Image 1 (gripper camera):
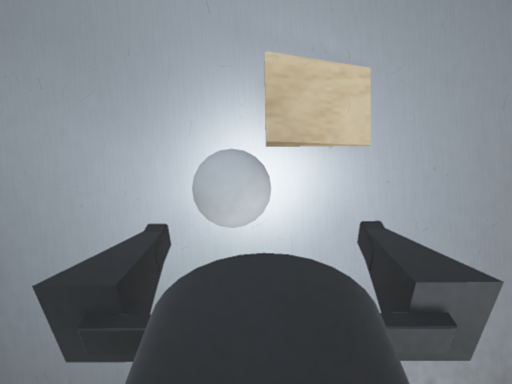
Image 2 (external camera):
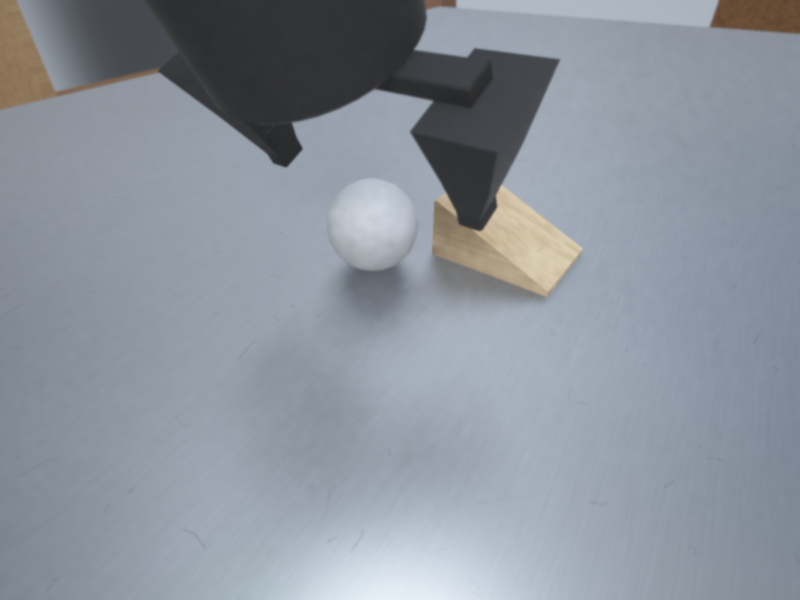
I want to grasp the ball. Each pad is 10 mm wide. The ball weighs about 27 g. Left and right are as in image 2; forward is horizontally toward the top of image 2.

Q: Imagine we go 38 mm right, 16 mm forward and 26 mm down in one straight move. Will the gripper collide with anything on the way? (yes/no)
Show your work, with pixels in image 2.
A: Path of the gripper's tip: [372, 182] to [458, 221]
Height above the table: 56 mm to 30 mm
After 28 mm, a finger hits the ball at [343, 189].
Answer: yes
